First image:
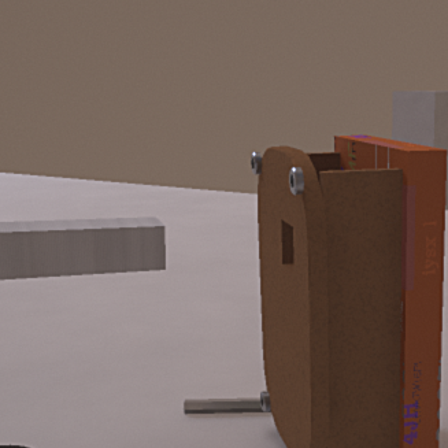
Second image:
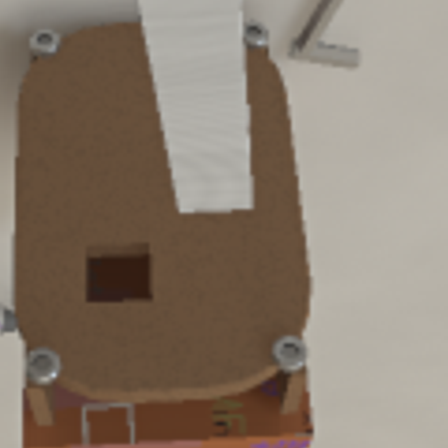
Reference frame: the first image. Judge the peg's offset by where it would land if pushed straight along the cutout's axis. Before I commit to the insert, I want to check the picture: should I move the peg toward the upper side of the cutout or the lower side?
Move it toward the lower side in the picture.
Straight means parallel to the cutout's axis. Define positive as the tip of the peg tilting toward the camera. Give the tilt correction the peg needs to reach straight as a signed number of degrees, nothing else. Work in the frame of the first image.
6
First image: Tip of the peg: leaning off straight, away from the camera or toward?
Away
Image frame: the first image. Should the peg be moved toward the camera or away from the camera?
toward the camera
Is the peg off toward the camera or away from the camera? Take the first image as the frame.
away from the camera
